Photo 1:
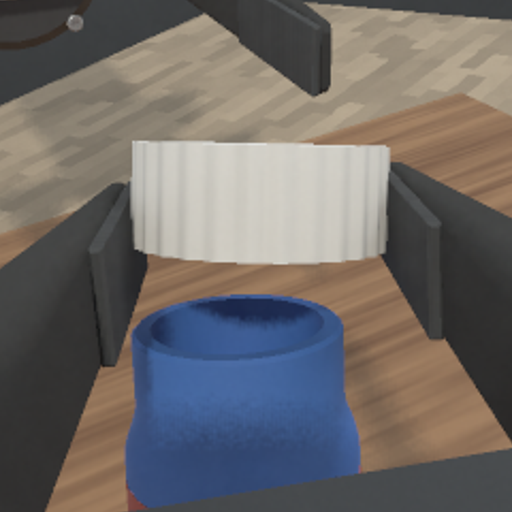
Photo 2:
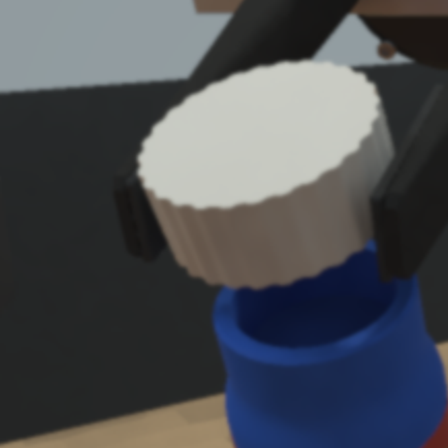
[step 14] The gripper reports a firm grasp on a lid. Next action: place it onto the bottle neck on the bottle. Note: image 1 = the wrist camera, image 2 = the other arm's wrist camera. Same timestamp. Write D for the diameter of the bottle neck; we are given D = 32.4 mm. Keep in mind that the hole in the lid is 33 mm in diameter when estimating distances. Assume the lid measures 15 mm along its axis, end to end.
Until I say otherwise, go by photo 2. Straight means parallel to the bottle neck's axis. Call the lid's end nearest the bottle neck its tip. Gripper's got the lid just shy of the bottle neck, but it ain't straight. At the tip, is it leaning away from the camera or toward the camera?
Away

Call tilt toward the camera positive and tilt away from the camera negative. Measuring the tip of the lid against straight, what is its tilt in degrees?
-4°

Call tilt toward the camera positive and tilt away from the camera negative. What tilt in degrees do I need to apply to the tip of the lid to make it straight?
+4°

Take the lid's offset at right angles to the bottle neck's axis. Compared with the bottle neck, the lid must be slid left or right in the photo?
Right

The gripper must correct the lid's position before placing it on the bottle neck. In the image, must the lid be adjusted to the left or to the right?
To the right

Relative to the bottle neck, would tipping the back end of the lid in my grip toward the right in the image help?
Yes

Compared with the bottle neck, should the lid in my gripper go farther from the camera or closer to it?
It should go closer to the camera.
